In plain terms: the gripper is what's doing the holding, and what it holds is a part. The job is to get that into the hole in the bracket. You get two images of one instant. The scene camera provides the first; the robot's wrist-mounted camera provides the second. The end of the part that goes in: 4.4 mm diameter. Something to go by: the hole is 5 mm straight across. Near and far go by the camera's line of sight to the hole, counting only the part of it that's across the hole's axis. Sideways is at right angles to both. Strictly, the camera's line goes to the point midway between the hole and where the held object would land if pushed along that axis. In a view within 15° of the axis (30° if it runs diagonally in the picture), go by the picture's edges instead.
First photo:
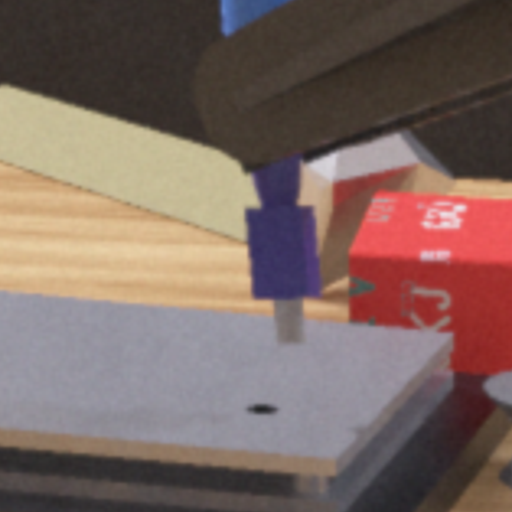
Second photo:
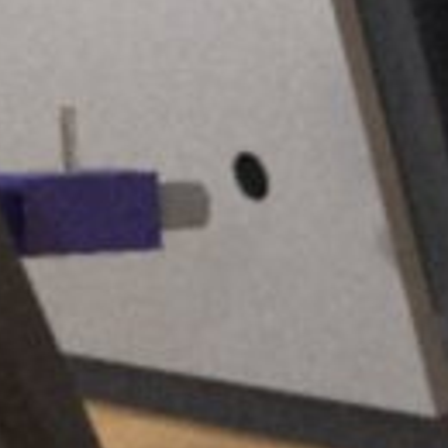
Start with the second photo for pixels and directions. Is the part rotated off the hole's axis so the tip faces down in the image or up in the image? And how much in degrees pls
13° down
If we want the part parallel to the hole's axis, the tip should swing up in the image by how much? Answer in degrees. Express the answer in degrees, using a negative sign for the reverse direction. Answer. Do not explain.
+13
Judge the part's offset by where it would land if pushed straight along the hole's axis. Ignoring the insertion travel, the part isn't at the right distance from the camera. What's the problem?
It's too close to the camera.
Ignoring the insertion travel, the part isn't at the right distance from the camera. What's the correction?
Move it farther from the camera.
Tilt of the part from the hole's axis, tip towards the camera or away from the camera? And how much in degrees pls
5° towards
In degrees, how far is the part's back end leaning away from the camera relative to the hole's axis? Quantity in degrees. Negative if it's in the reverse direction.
+5
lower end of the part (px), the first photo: (291, 343)
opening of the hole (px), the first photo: (262, 409)
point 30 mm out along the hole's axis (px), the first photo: (257, 216)
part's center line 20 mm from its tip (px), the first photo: (279, 210)
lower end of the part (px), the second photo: (198, 204)
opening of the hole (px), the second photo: (251, 176)
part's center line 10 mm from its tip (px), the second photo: (105, 209)
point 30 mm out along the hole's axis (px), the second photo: (8, 257)
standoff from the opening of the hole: 10.8 mm
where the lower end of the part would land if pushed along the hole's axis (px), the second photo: (282, 175)
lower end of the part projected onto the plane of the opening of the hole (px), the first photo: (292, 411)
